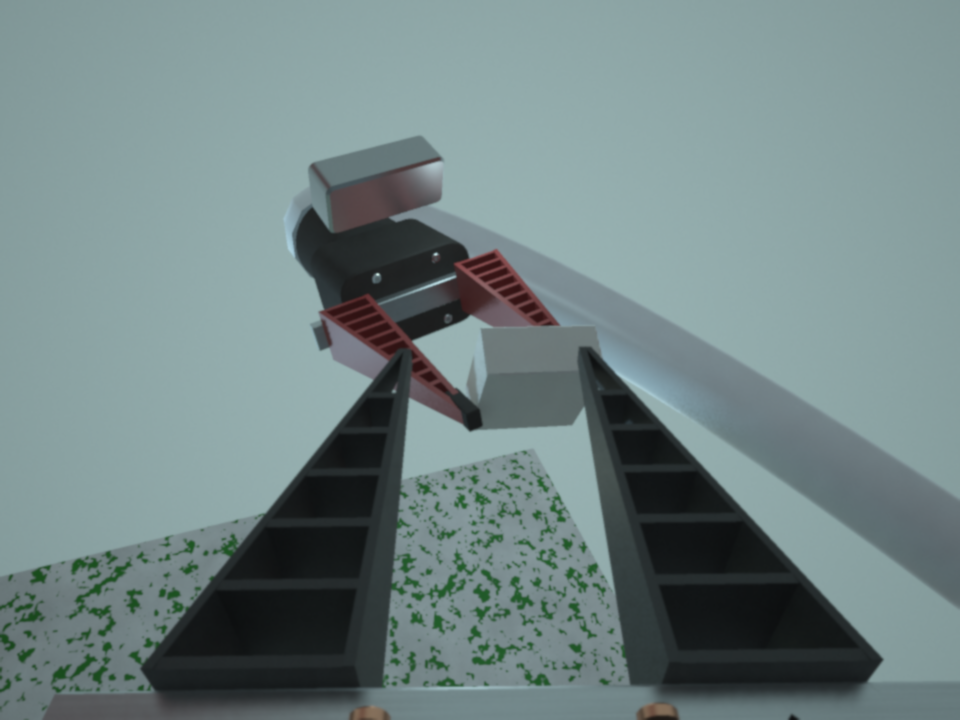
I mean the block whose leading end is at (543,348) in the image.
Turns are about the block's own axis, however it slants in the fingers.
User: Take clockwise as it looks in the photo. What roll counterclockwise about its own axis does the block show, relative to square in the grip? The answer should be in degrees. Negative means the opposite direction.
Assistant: -22.6

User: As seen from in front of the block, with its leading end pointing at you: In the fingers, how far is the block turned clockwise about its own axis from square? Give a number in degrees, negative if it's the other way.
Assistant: +22.6
